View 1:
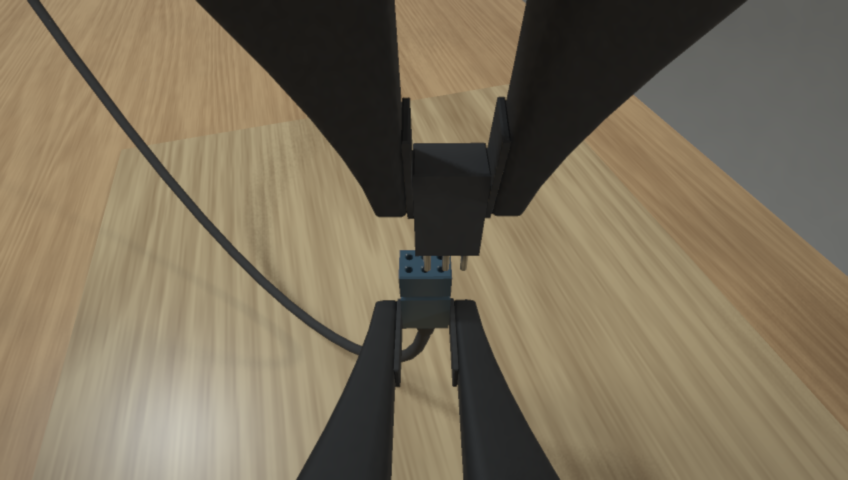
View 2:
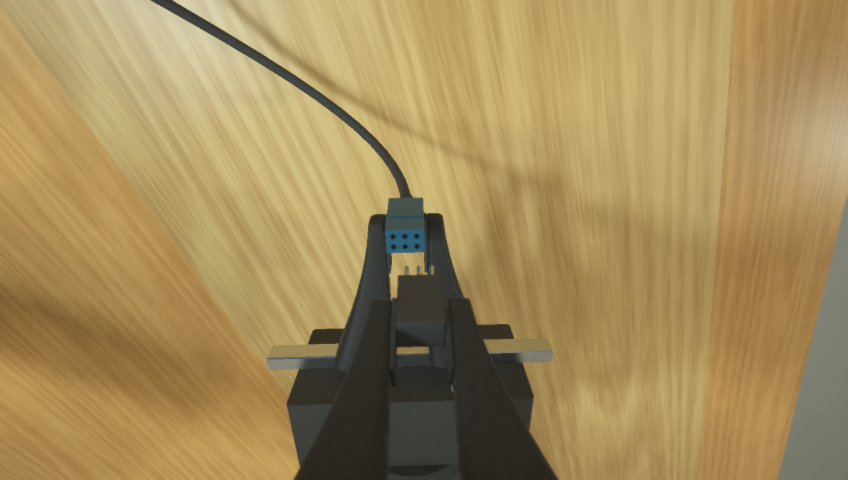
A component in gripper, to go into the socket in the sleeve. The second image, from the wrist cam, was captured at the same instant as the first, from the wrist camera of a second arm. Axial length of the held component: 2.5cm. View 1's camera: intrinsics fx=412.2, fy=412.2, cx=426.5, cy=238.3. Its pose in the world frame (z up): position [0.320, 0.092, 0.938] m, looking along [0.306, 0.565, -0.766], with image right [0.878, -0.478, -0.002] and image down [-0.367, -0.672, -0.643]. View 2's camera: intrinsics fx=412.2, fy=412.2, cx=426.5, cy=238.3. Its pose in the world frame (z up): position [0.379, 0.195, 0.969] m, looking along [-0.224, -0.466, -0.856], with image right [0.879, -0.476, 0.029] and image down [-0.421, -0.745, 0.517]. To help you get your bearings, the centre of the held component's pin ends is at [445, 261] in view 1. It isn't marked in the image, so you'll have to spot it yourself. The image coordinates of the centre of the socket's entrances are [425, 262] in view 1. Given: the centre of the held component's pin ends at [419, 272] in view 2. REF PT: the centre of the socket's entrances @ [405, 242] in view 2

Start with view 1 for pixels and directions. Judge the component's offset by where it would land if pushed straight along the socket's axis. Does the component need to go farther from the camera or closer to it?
Farther from the camera, by 5.5 mm.

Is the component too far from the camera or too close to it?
Too close to the camera, by 5.5 mm.

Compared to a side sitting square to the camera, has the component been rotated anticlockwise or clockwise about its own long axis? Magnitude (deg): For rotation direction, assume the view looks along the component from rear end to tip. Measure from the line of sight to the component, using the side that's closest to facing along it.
Anticlockwise, 5°

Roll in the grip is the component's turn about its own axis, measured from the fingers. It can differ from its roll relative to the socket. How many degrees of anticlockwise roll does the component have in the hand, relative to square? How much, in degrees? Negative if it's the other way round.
0
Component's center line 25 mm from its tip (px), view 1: [450, 160]
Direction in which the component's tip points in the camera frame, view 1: [0.00, 0.65, 0.76]
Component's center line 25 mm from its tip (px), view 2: [420, 333]
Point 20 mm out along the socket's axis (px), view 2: [403, 282]
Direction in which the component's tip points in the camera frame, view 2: [-0.03, -0.50, 0.86]
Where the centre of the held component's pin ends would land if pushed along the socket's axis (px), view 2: [418, 257]
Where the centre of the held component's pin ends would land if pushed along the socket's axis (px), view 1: [443, 283]

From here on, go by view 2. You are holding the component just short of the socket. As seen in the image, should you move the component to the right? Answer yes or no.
No

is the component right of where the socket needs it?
yes
